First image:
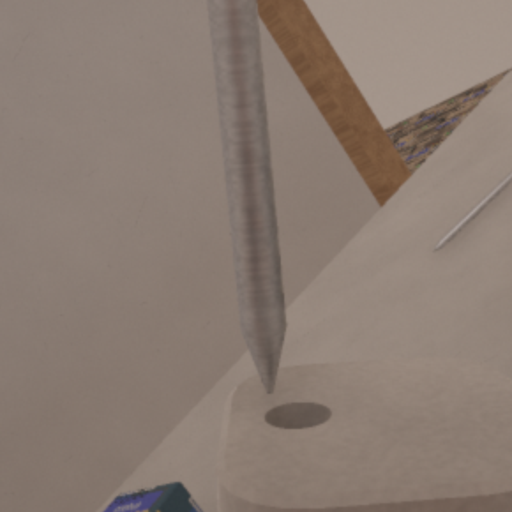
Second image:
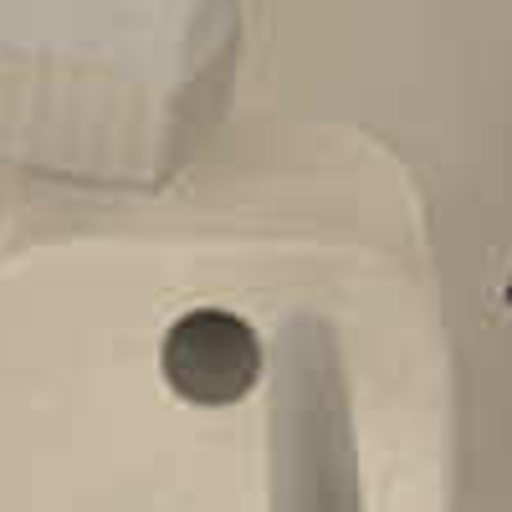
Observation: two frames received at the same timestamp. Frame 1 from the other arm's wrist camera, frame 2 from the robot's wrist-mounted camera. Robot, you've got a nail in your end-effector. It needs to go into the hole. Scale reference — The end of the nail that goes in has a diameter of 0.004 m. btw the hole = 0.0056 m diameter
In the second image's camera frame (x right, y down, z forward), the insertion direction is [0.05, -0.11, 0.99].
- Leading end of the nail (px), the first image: (270, 392)
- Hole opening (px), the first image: (298, 415)
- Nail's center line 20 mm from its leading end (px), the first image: (248, 169)
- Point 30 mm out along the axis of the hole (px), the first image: (279, 45)
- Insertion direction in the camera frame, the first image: [0.03, 0.98, 0.20]
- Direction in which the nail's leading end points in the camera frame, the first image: [0.07, 0.98, 0.20]
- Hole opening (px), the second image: (211, 358)
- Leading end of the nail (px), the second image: (305, 317)
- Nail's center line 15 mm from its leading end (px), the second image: (310, 405)
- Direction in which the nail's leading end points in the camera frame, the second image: [0.05, -0.07, 1.00]
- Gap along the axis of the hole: 0.2 mm
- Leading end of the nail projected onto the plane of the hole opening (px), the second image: (305, 316)
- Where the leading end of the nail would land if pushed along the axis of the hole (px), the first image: (270, 394)
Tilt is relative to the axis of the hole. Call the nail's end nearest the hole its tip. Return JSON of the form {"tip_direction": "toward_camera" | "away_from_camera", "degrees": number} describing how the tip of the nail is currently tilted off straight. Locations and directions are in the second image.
{"tip_direction": "away_from_camera", "degrees": 2}
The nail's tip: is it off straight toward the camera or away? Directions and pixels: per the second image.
Away, by 2°.
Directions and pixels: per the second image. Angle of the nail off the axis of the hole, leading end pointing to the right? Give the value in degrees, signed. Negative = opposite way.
0
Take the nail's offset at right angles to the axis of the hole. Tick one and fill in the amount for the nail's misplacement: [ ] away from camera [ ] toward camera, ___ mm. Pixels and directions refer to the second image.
Toward camera, 2.5 mm
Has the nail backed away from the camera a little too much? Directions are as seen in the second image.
No
